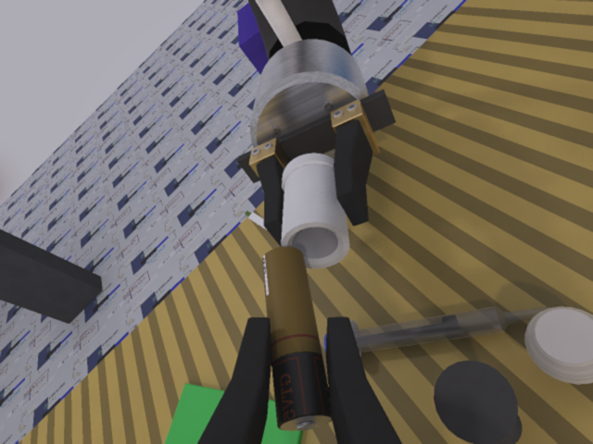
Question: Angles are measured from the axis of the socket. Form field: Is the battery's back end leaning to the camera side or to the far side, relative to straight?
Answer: The back end leans 5° to the far side.
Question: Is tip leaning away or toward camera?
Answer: toward
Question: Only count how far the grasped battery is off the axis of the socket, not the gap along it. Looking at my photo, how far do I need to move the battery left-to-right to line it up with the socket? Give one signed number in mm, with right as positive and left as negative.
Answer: +13.9 mm
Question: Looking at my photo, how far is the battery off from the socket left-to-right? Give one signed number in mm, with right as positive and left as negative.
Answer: -13.9 mm
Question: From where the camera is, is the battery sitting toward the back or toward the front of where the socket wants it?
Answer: back
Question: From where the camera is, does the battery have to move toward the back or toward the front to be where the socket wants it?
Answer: front
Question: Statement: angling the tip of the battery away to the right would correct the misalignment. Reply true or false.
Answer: true
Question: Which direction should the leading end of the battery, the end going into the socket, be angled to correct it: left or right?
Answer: right
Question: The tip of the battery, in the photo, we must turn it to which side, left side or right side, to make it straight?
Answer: right
